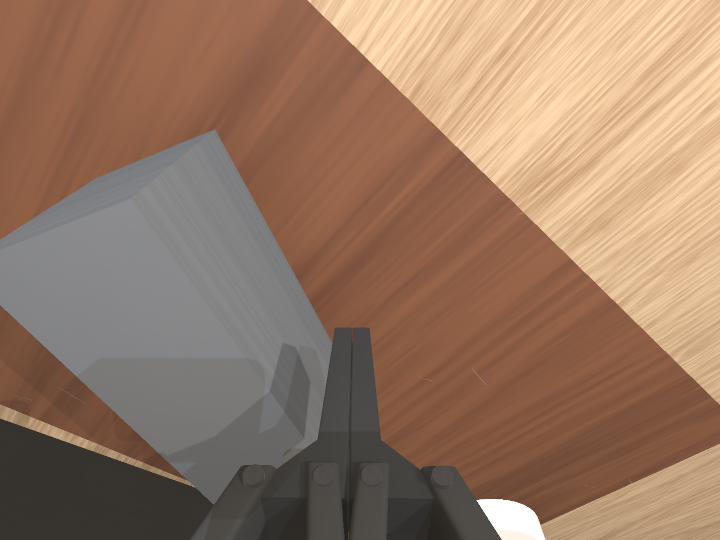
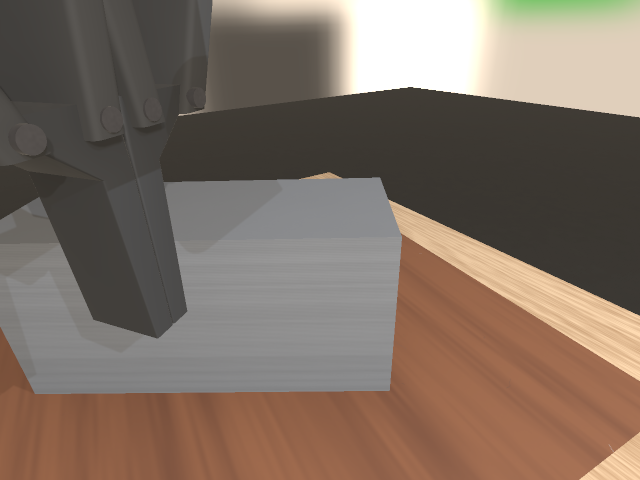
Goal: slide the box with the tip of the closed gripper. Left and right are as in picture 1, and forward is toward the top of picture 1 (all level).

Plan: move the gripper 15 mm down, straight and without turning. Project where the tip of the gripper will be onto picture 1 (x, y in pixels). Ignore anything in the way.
(353, 322)

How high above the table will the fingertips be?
50 mm

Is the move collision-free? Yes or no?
Yes

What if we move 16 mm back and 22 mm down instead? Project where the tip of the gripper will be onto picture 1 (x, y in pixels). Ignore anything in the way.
(353, 340)

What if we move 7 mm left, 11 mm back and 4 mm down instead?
(333, 364)

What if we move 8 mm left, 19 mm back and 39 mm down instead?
(335, 319)

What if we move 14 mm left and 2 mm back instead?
(312, 355)

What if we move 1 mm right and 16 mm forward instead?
(353, 314)

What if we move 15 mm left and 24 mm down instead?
(315, 308)

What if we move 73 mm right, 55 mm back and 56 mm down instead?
(493, 353)

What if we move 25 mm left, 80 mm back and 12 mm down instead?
(301, 457)
